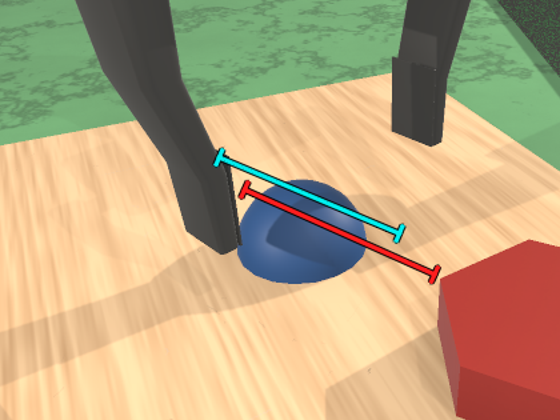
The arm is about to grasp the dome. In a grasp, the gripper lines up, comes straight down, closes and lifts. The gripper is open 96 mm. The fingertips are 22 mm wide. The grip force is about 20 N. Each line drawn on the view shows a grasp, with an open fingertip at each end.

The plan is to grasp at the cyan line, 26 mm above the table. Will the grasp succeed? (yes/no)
no
